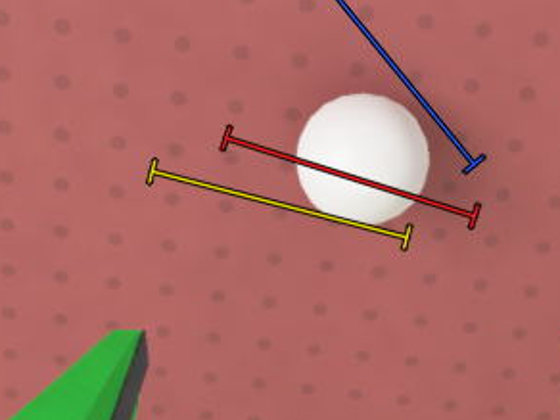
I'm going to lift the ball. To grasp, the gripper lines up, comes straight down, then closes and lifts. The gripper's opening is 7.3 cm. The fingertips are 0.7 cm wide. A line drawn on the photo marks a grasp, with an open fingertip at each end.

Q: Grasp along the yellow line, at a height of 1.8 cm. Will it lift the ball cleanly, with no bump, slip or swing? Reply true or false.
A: false
